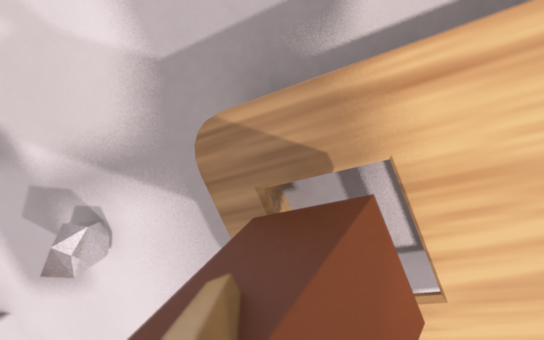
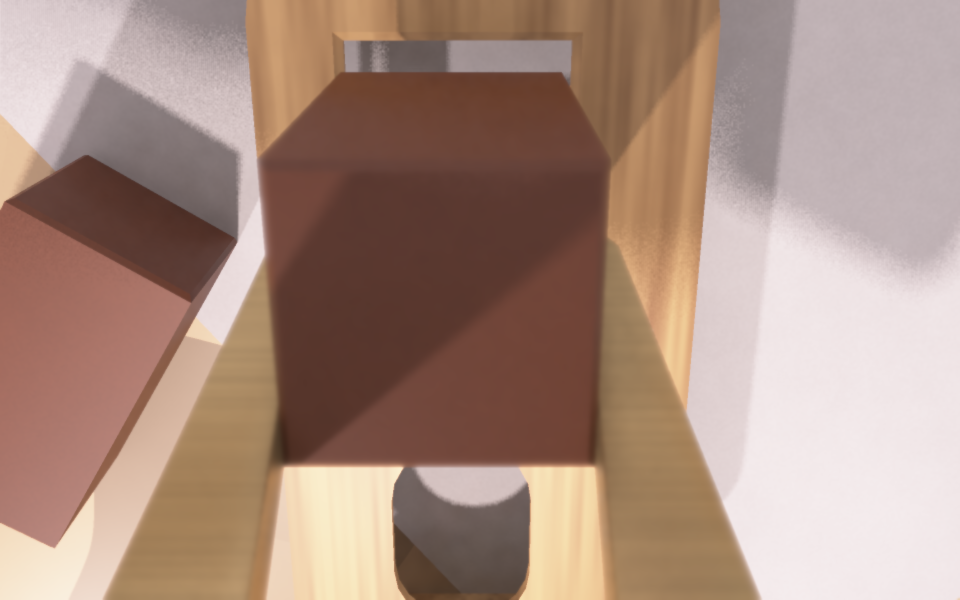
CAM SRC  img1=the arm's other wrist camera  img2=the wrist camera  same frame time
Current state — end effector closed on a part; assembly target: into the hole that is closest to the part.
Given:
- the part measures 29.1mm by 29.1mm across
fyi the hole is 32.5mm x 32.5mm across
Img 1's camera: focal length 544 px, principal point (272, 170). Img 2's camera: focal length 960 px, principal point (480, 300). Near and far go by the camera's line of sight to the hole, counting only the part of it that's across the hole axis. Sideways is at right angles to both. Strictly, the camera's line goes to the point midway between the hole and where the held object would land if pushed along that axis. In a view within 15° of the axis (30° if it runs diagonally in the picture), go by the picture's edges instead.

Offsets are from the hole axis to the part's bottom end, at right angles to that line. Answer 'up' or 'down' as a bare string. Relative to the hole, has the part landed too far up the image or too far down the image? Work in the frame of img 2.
down
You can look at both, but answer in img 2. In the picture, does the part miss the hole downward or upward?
It misses downward in the picture.
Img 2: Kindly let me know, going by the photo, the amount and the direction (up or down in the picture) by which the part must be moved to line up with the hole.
Up, 1.2 mm
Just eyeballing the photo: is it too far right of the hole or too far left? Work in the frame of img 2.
It's too far left.
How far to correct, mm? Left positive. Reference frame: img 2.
-0.6 mm
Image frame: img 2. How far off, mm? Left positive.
0.6 mm
